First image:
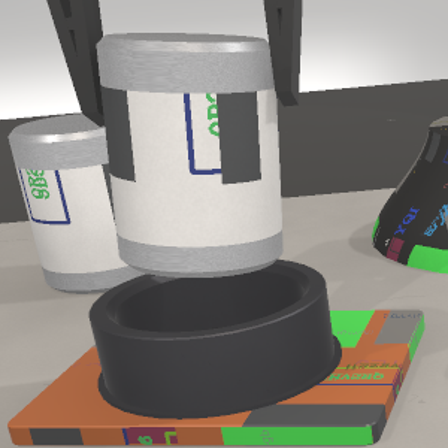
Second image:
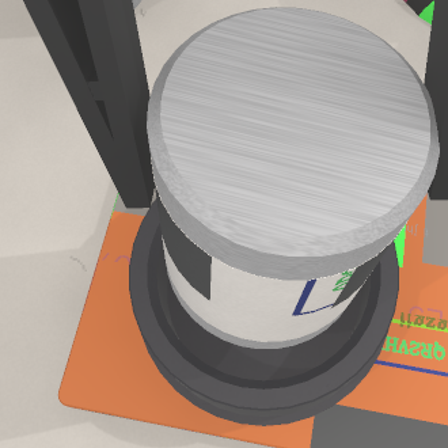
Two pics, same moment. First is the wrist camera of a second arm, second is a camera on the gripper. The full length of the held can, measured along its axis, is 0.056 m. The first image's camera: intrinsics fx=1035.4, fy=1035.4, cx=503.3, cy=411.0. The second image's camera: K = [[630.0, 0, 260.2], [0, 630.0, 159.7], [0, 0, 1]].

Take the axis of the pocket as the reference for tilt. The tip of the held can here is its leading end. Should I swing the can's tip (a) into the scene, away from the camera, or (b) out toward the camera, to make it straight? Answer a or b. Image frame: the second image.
a

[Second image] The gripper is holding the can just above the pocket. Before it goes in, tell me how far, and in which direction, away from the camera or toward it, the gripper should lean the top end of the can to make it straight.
4 degrees, toward the camera

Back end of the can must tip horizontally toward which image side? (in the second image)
Left

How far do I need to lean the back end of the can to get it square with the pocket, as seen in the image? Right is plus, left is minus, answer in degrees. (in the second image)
-5°

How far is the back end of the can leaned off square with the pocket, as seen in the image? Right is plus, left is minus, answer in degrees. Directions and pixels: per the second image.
5°
